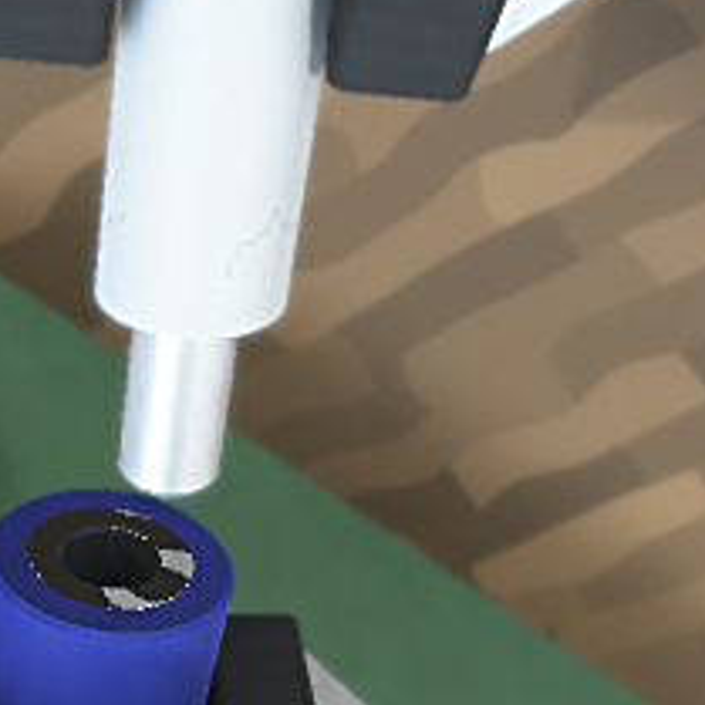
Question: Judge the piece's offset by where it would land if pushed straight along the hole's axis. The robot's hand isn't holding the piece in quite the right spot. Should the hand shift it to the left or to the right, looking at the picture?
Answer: It should shift it to the left.

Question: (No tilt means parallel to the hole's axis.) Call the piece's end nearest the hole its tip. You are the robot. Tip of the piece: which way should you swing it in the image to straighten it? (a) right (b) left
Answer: b

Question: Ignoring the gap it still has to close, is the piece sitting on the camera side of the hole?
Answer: Yes

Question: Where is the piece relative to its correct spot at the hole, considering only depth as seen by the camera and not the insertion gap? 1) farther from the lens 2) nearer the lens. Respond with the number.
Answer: 2

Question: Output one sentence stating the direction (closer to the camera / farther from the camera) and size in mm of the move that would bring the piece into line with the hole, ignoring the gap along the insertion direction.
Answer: Move it 2.6 mm farther from the camera.

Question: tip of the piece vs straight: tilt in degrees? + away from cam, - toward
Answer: -3°

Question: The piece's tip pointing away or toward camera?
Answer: toward

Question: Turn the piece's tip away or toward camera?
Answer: away
